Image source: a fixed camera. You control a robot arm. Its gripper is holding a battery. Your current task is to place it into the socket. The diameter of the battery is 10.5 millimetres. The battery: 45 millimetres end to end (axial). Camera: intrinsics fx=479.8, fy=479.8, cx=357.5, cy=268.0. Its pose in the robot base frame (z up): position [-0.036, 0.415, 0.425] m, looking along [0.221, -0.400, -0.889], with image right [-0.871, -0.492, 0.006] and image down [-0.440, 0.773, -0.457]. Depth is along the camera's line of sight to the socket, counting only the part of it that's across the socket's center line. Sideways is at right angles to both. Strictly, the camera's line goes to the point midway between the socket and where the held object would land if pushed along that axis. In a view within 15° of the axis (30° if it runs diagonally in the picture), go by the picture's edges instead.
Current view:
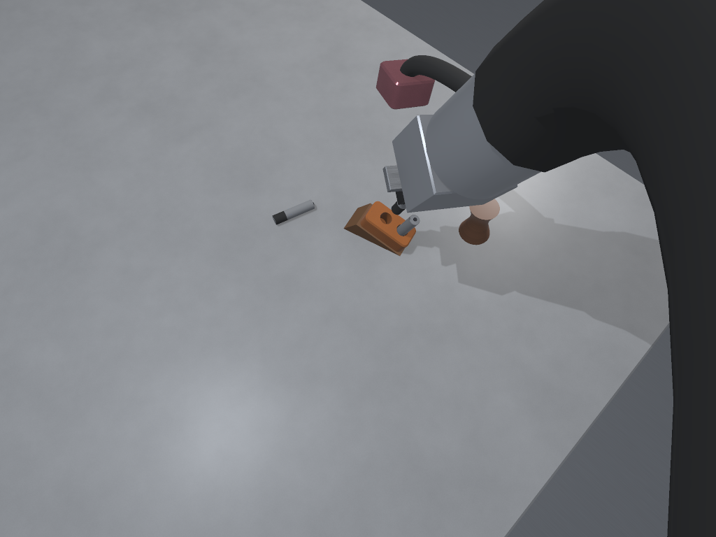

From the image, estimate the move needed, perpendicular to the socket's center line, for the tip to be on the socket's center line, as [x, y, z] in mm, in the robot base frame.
[0.8, -1.2, 0.3]
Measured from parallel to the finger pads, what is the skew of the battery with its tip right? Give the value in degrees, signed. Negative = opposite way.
-4
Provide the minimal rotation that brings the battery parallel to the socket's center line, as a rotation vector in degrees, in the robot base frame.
[-5, 1, -2]
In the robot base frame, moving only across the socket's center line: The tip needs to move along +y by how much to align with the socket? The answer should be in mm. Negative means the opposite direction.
-1.2
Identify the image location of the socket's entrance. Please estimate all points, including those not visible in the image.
(386, 218)
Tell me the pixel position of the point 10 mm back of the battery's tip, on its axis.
(401, 205)
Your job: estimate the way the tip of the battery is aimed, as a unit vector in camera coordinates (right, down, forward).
[-0.37, 0.33, 0.87]
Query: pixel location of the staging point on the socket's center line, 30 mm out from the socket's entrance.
(398, 206)
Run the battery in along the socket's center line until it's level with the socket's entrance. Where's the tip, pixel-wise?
(386, 219)
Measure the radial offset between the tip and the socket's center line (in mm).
1.5 mm
